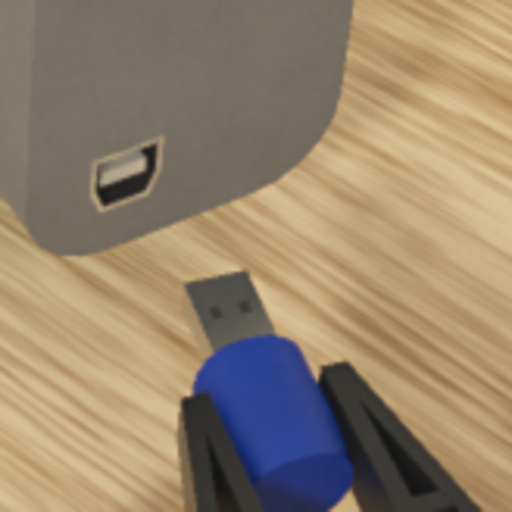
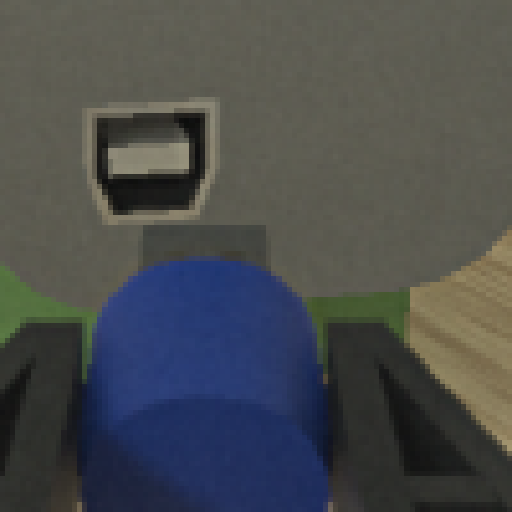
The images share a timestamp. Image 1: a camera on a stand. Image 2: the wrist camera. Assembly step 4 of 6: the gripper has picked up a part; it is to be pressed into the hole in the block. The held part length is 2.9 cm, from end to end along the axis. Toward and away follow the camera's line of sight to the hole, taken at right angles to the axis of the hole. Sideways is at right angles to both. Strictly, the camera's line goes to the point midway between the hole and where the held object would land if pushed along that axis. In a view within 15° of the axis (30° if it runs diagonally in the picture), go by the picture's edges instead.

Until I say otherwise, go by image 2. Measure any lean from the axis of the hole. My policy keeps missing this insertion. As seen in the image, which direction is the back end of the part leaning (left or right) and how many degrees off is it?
Left, 11 degrees
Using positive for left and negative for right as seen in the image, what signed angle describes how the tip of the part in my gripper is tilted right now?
-11°
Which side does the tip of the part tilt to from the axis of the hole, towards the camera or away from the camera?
away
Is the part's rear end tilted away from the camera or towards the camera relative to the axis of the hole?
towards
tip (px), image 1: (212, 296)
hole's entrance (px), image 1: (126, 176)
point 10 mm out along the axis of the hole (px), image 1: (166, 228)
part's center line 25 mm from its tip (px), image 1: (285, 459)
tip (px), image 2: (204, 276)
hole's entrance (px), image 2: (151, 162)
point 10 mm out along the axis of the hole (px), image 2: (177, 208)
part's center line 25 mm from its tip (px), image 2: (204, 460)
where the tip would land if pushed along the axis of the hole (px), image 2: (143, 165)
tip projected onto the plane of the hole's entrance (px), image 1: (121, 179)
